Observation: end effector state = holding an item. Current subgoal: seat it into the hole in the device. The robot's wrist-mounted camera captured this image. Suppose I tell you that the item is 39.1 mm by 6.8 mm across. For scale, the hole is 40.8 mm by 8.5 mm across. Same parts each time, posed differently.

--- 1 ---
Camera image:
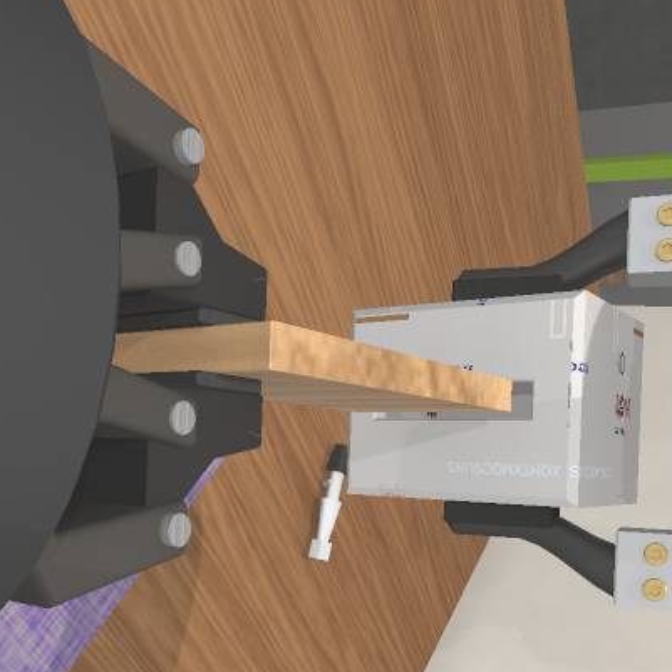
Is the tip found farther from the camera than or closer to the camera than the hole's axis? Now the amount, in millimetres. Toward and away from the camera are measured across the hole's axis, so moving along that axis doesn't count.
0.0 mm
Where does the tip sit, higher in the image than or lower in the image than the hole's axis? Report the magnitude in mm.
0.0 mm
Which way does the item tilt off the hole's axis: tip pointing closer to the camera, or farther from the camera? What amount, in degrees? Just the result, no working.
0 degrees
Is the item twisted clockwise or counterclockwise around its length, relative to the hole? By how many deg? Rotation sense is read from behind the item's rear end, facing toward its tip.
0 degrees
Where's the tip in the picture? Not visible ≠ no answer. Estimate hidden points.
(430, 397)
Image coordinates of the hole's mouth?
(448, 400)
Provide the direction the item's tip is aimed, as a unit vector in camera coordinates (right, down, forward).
[0.59, 0.02, 0.81]

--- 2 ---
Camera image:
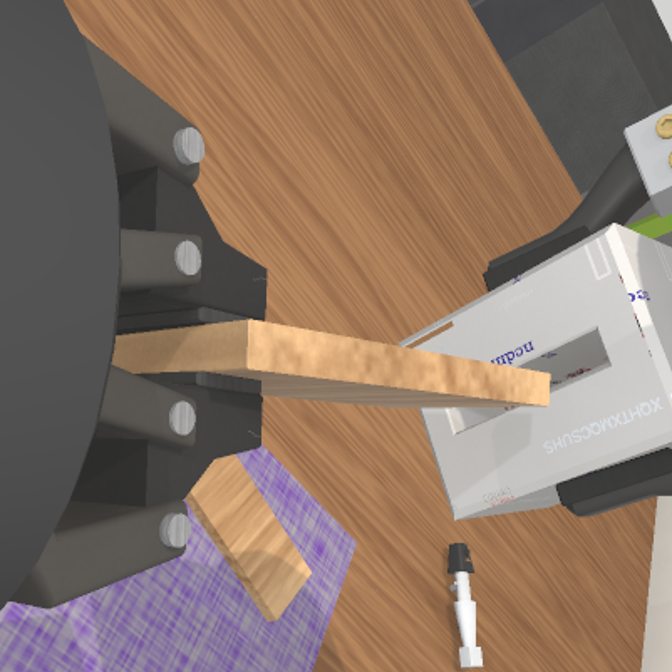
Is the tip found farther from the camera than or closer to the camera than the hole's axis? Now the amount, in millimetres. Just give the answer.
5.7 mm farther
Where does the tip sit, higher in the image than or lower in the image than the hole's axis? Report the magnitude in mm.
2.7 mm lower
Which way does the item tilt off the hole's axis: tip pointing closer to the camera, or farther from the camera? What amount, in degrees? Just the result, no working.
1 degree closer
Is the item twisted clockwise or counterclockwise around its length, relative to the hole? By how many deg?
21 degrees clockwise
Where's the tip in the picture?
(469, 392)
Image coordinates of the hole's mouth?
(520, 384)
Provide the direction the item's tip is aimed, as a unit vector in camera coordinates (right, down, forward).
[0.69, 0.01, 0.72]

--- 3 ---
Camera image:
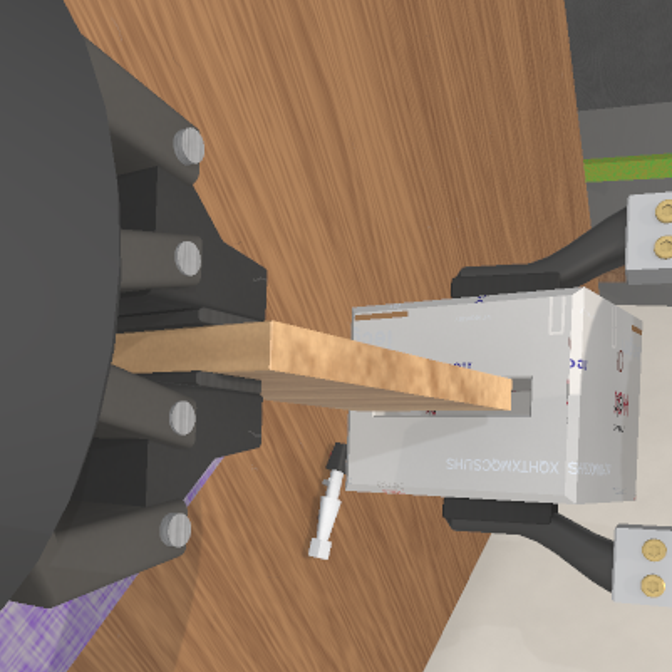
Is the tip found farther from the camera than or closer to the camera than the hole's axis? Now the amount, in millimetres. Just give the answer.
0.5 mm closer
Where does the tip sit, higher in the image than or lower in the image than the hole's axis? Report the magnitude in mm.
0.4 mm lower
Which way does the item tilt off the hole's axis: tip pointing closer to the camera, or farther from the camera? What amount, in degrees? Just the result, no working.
0 degrees
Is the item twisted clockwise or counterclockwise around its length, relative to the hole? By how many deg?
0 degrees
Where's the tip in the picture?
(431, 396)
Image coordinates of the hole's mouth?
(447, 397)
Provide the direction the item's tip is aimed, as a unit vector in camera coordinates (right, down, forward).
[0.59, 0.01, 0.81]

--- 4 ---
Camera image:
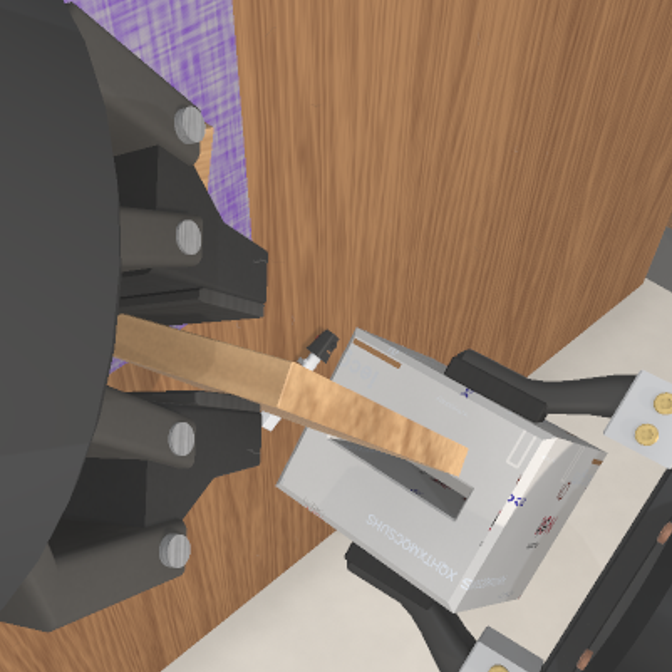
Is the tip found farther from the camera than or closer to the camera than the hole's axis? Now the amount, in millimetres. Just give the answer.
1.8 mm closer
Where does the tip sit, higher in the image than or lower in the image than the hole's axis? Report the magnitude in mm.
5.2 mm higher
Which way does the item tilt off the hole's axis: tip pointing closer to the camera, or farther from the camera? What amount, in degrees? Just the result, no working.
4 degrees farther
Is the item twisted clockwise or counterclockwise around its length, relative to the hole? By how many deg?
13 degrees counterclockwise
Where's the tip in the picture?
(388, 438)
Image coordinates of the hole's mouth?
(396, 461)
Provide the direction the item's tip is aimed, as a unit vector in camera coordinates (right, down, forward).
[0.47, 0.12, 0.88]

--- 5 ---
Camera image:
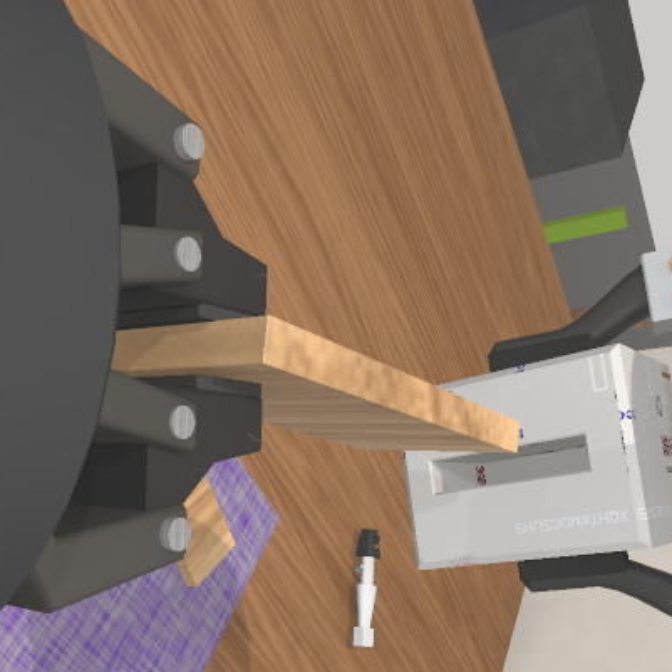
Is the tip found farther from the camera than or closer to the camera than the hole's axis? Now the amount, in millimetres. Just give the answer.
5.8 mm farther
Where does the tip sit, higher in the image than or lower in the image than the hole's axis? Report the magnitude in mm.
5.8 mm higher
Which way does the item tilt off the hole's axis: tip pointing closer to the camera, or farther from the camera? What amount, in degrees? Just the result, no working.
2 degrees closer
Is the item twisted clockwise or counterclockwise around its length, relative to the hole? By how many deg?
11 degrees clockwise
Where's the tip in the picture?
(437, 436)
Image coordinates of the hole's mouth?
(504, 465)
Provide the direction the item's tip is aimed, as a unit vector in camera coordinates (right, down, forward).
[0.61, 0.13, 0.78]

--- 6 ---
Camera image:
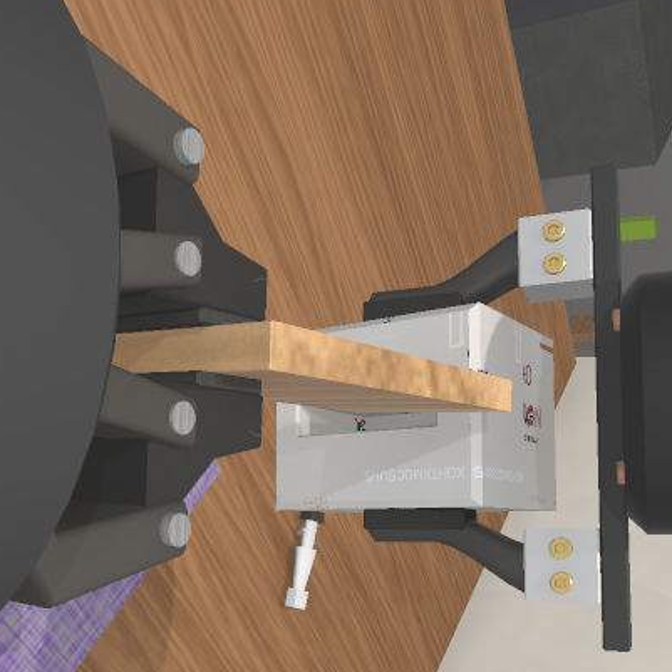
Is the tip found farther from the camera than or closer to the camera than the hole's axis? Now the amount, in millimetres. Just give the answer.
21.4 mm closer
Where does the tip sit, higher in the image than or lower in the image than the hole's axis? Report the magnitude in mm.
7.6 mm higher
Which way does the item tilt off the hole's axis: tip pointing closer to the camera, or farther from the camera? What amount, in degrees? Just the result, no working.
1 degree farther
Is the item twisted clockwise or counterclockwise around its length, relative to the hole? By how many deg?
4 degrees clockwise
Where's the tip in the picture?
(430, 397)
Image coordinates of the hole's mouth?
(362, 413)
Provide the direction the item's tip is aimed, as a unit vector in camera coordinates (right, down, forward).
[0.59, 0.02, 0.81]

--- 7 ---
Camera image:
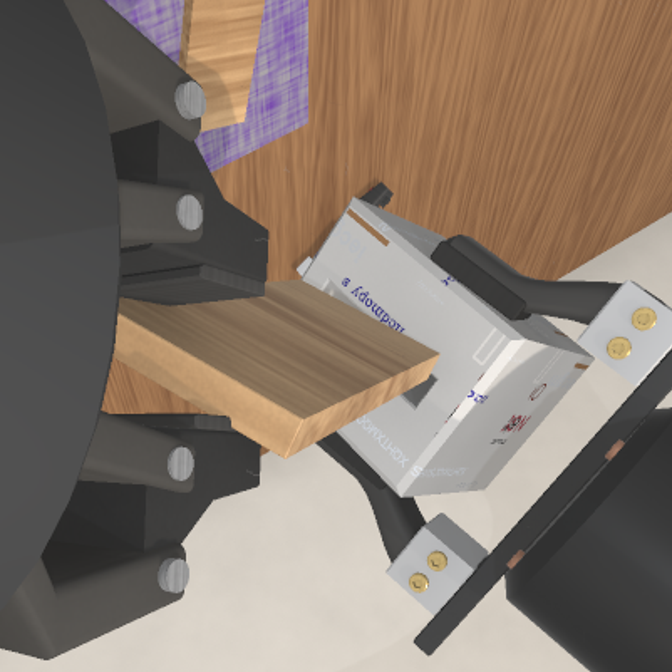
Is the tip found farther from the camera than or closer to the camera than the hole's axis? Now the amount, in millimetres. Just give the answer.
1.9 mm closer
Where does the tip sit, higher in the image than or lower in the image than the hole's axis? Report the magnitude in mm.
2.8 mm higher
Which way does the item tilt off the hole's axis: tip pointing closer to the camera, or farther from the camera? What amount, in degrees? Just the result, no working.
16 degrees farther
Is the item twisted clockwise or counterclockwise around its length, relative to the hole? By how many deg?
9 degrees counterclockwise
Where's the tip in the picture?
(363, 328)
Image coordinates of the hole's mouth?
(369, 341)
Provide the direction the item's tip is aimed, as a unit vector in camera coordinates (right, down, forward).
[0.39, -0.23, 0.89]

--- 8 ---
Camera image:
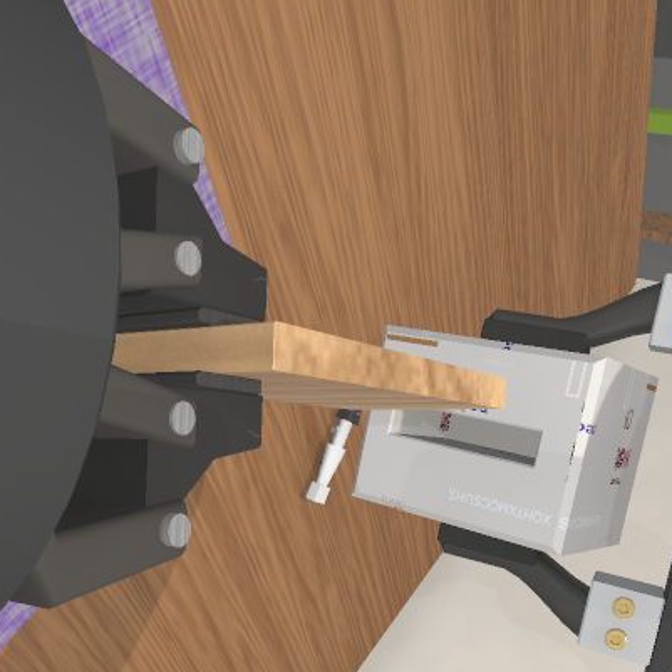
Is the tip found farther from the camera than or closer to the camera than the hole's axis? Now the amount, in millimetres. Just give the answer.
0.3 mm closer
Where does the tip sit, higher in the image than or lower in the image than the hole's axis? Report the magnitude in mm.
7.7 mm higher
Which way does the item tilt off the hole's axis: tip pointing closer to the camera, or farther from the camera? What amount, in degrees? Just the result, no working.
1 degree farther
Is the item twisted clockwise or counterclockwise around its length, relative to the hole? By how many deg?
11 degrees counterclockwise
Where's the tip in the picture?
(425, 394)
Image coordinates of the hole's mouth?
(460, 432)
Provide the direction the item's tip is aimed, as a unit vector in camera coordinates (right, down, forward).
[0.58, 0.01, 0.82]
